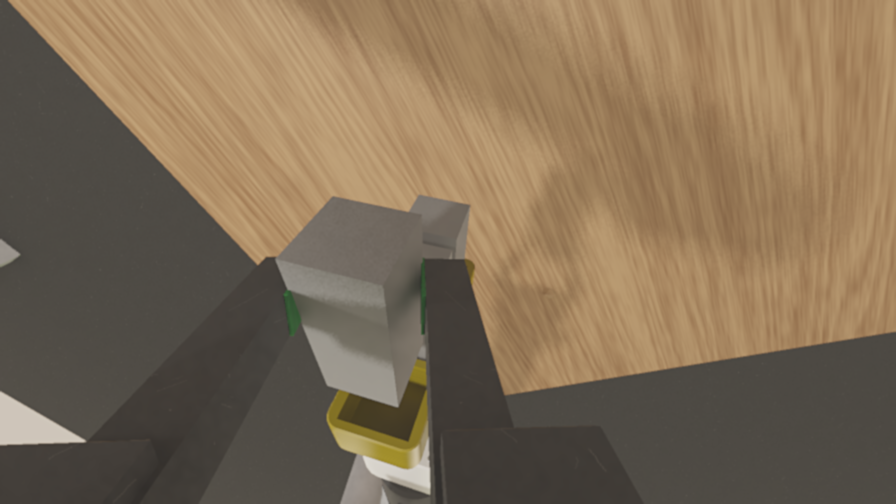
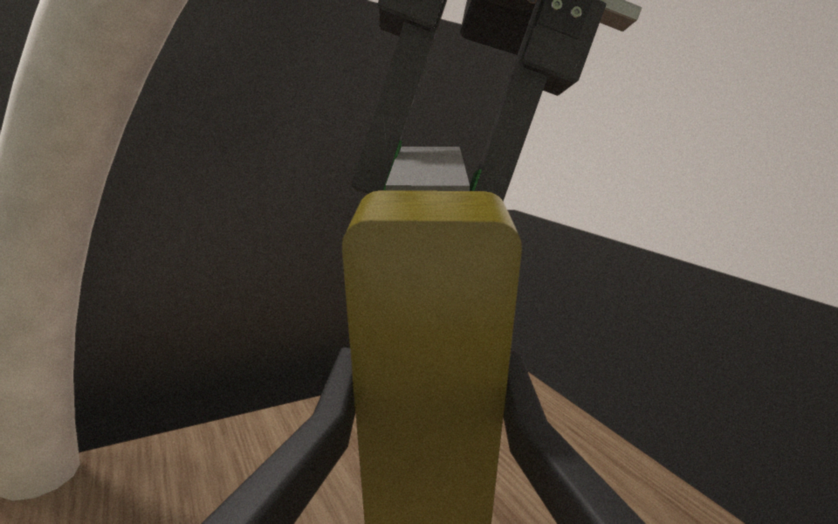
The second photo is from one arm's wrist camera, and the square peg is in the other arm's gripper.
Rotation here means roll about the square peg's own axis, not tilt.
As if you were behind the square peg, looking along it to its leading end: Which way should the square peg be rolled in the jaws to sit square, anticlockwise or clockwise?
anticlockwise

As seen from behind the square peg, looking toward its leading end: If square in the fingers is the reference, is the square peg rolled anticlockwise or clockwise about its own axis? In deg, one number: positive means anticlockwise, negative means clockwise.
-19
